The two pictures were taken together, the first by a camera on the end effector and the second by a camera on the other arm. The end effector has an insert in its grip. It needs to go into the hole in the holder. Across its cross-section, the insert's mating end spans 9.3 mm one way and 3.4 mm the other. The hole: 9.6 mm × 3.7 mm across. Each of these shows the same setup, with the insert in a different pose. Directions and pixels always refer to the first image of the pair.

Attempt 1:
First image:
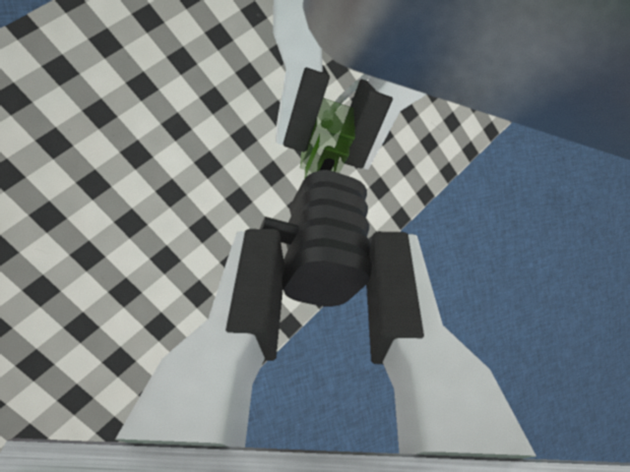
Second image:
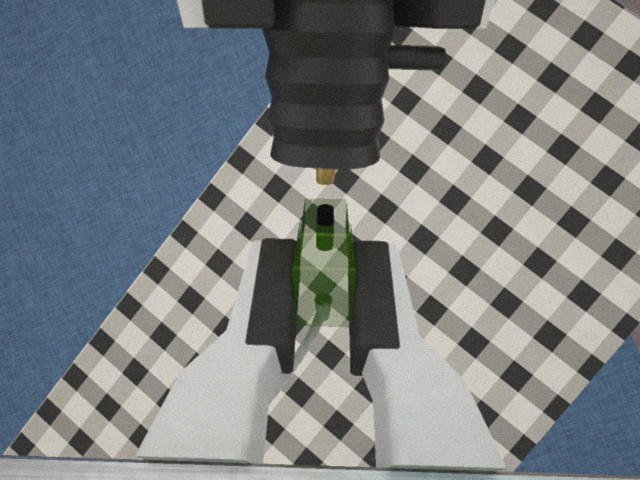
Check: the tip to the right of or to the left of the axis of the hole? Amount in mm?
right, 0.6 mm
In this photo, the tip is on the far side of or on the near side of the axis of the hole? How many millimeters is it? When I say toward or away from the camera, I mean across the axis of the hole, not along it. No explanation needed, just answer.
near side, 1.4 mm
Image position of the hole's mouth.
[325, 169]

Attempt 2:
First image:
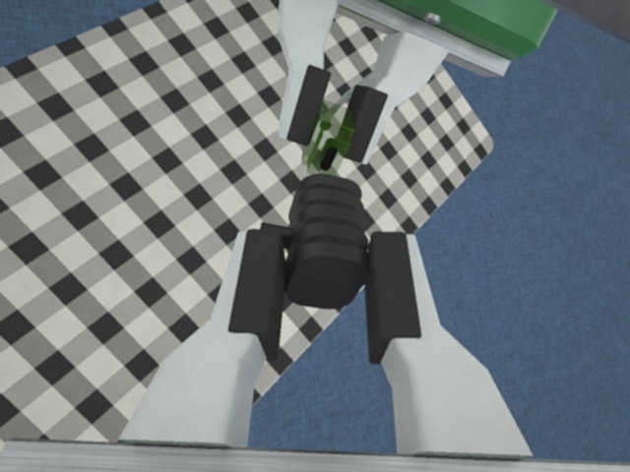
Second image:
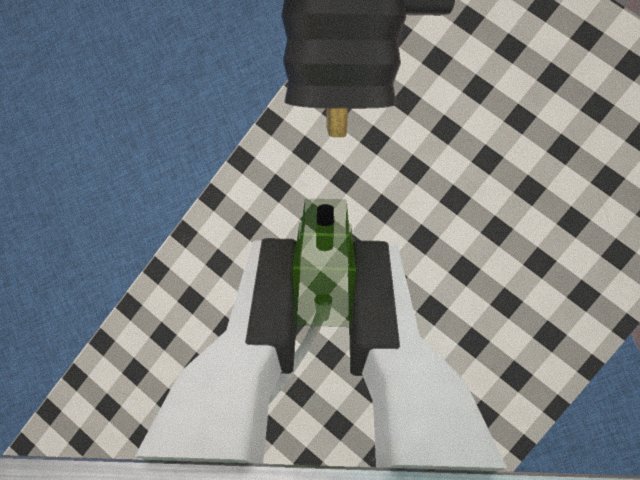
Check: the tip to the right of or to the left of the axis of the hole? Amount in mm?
left, 2.4 mm
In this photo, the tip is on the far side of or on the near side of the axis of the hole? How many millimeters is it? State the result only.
far side, 1.3 mm
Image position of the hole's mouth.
[328, 159]
